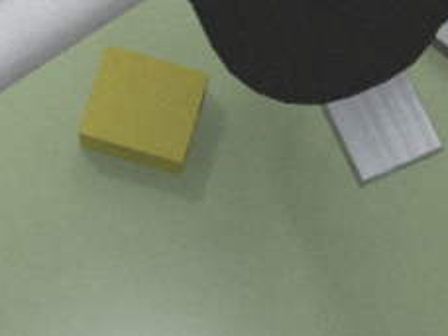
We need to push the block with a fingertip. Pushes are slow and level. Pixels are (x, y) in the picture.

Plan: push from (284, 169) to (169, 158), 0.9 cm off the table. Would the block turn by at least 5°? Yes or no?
Yes
